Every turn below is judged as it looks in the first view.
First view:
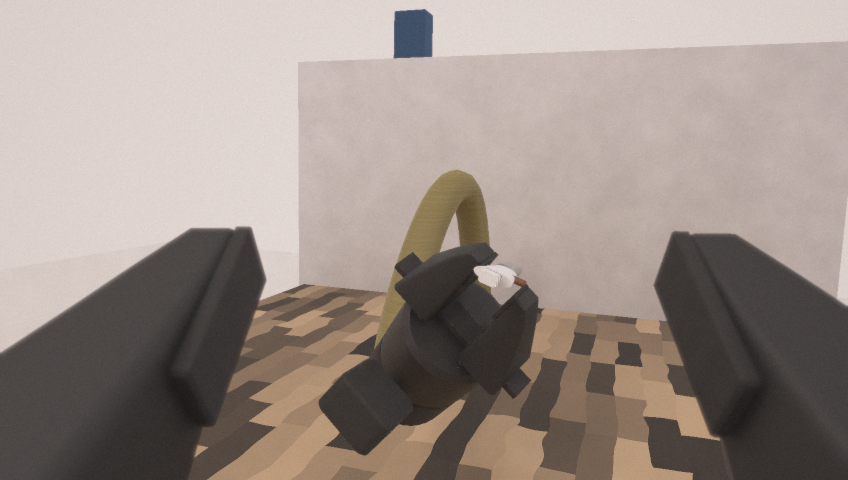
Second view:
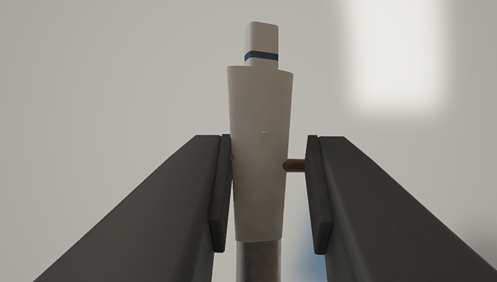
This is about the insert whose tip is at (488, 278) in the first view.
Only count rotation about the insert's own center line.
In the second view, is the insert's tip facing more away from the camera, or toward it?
away
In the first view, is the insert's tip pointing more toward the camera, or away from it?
toward
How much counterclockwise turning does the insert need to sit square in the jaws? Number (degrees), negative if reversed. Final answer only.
-23
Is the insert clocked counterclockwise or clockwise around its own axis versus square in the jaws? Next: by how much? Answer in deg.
23° counterclockwise
